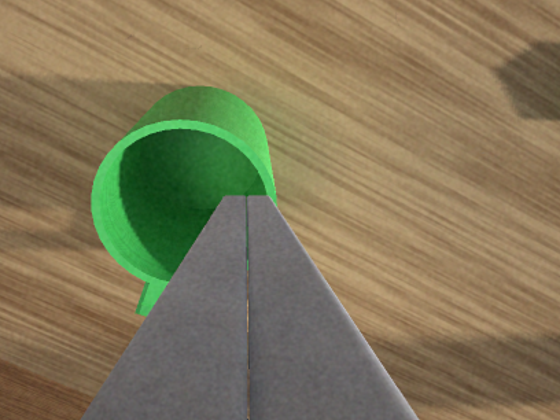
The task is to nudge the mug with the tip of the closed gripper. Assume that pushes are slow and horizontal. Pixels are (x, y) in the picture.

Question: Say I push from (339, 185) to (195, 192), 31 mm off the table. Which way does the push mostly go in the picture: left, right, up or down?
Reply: left

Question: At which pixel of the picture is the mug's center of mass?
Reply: (192, 182)

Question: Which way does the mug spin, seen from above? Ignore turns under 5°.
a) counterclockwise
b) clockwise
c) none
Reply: b
